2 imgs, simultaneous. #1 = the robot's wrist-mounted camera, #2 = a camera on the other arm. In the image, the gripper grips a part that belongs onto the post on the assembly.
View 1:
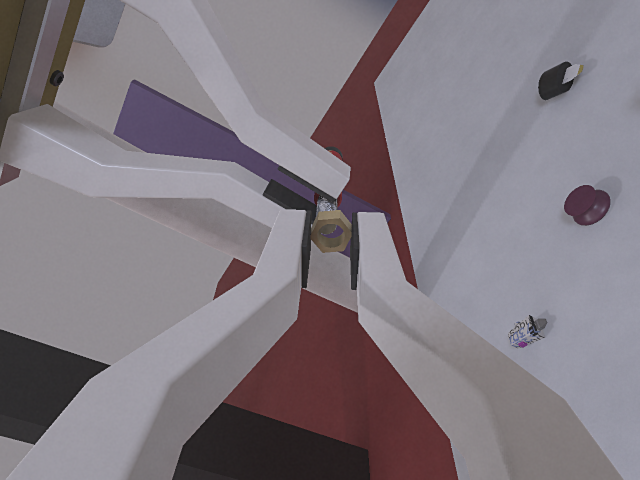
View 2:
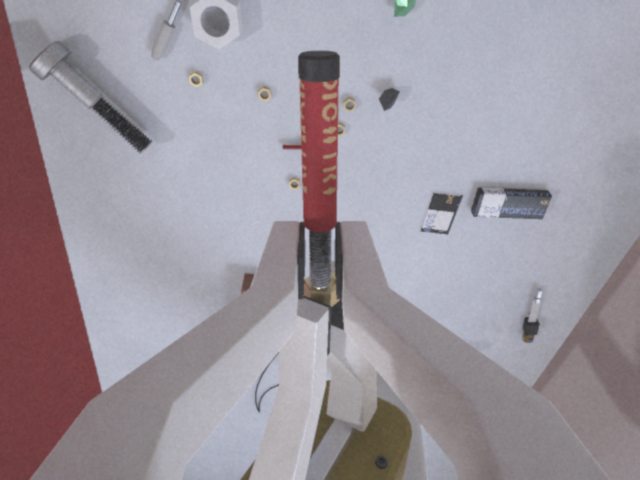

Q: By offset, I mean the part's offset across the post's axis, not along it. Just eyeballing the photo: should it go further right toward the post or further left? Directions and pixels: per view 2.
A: It should go further left.

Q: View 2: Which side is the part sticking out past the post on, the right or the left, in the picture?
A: right

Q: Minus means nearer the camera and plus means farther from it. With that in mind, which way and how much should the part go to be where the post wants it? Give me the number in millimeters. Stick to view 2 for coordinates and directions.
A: -1.3 mm
